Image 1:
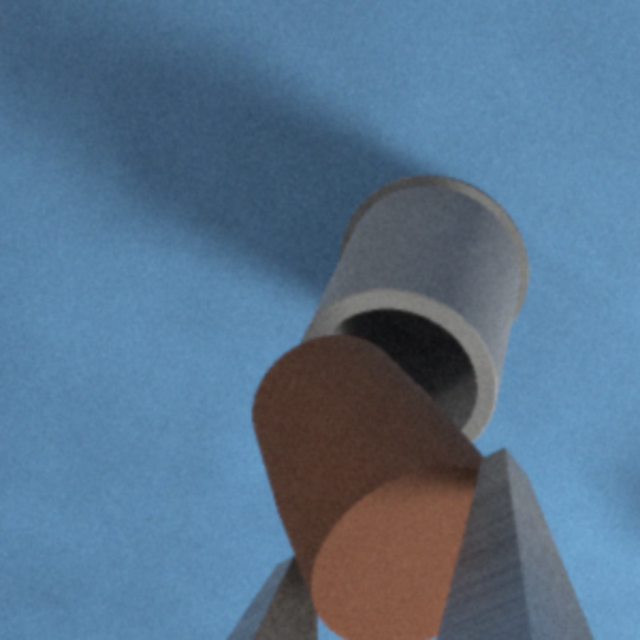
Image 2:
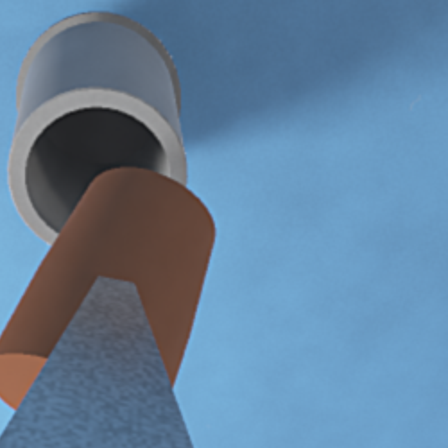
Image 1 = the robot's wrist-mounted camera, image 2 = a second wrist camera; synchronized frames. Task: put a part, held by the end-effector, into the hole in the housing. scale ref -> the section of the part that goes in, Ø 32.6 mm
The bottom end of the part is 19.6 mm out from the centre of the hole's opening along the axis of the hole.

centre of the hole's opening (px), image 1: (396, 384)
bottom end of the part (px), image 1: (328, 406)
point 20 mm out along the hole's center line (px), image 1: (376, 443)
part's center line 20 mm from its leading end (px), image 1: (365, 468)
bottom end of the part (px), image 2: (150, 218)
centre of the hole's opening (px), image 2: (97, 180)
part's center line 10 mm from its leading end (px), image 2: (134, 256)
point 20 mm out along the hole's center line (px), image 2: (97, 224)
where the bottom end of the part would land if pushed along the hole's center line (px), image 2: (146, 176)
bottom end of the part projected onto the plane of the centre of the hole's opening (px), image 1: (351, 349)

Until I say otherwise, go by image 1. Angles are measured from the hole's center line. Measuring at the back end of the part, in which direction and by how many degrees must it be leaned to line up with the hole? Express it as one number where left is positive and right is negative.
+29°

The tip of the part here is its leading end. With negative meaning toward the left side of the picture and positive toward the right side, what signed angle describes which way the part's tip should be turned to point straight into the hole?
+29°

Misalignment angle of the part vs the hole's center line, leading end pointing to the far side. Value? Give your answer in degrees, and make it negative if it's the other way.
13

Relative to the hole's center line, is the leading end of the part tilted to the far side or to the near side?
far side

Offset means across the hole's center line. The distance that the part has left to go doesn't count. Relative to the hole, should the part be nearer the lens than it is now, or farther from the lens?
Farther

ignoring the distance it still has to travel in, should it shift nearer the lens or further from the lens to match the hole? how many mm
further from the lens, 3.7 mm

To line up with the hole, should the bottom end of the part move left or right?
right
